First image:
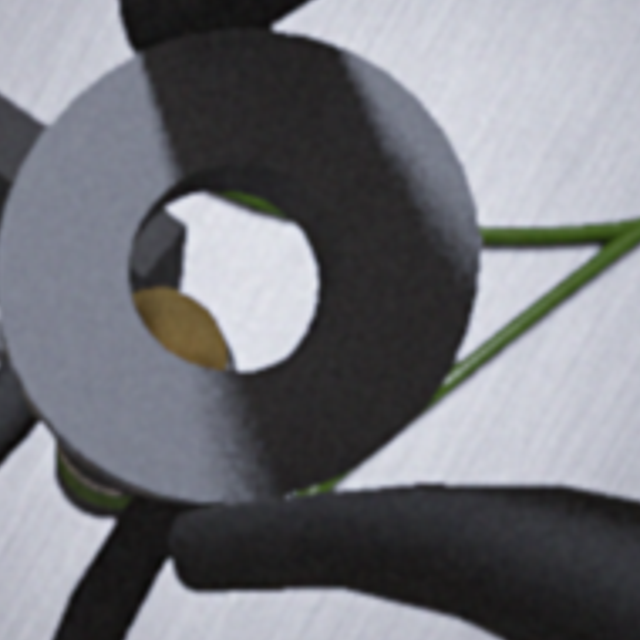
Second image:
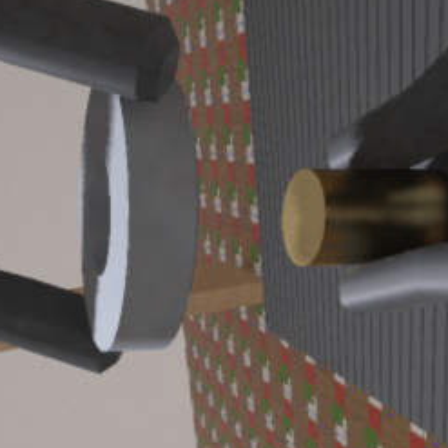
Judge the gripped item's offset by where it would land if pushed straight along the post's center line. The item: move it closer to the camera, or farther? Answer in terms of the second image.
Closer

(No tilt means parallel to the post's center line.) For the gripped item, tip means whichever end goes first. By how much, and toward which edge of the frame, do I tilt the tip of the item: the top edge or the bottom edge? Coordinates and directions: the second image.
2° toward the top edge

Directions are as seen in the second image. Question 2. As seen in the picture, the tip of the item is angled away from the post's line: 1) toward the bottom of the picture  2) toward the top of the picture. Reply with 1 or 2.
1

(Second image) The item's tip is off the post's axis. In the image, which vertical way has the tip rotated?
Down
